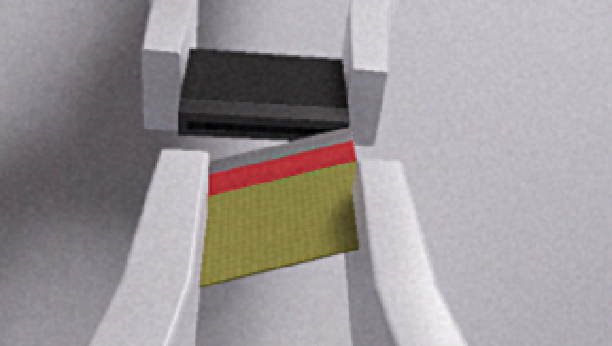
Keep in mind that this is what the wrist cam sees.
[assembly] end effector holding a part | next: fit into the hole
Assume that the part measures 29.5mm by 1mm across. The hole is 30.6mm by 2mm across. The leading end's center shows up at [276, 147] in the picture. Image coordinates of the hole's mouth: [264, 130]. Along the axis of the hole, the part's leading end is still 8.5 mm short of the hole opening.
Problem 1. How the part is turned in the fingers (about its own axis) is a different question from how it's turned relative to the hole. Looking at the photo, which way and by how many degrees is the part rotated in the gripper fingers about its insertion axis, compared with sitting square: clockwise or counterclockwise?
counterclockwise, 19°
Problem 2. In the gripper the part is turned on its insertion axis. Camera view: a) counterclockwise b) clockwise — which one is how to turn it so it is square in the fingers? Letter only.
b
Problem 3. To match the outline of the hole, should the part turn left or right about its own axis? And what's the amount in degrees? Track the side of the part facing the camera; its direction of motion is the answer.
19° right
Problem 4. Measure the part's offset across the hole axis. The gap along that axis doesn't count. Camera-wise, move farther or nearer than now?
Farther
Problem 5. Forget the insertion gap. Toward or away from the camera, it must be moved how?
Away from the camera
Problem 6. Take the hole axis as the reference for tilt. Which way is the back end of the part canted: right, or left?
It's canted right.
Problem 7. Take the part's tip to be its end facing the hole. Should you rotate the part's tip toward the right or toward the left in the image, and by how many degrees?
Toward the right, 2°
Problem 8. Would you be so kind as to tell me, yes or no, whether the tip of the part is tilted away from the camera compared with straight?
Yes
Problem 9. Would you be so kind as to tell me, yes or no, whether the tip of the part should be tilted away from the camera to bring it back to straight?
No
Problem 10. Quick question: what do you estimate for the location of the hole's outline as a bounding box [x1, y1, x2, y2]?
[187, 121, 340, 137]
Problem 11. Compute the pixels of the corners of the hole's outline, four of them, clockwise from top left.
[187, 121], [340, 130], [338, 137], [187, 129]
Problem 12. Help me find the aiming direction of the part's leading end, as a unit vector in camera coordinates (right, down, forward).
[-0.13, -0.53, 0.84]
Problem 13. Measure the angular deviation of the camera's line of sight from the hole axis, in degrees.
39
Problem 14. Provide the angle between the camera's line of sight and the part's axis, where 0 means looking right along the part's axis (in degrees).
37
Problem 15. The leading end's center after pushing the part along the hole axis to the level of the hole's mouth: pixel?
[276, 119]
